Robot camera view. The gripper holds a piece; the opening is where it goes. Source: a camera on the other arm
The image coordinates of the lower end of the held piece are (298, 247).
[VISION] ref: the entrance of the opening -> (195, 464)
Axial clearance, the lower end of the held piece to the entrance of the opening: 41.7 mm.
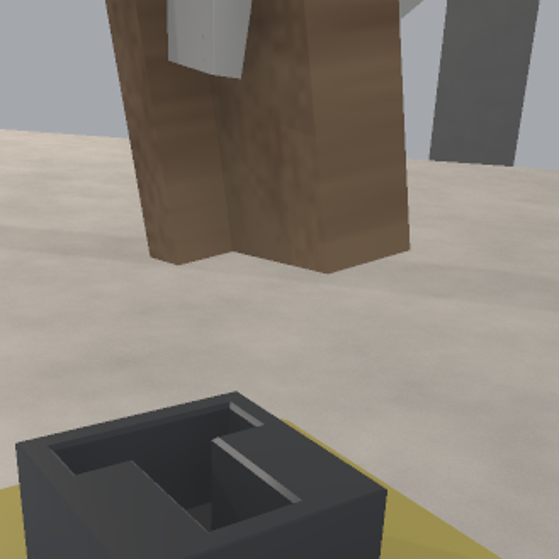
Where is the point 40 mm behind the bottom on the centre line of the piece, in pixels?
(274, 12)

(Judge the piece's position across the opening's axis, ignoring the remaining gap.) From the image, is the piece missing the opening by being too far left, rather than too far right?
No

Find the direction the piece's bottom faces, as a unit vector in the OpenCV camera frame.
[0.11, 0.91, 0.40]

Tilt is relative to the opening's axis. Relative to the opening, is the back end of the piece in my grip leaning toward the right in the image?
No

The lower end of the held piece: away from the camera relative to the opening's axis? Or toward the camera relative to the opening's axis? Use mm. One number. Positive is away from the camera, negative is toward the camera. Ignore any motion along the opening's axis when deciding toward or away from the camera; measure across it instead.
9.9

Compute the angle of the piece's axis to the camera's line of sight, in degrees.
77°

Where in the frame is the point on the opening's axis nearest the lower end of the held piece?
(194, 256)

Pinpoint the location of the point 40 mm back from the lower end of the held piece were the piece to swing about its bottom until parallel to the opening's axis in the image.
(310, 10)

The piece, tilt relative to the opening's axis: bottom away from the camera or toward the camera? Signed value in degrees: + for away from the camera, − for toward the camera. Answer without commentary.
-1

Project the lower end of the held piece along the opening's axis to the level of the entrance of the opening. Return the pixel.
(287, 443)

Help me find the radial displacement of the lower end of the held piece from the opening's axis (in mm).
21.2 mm
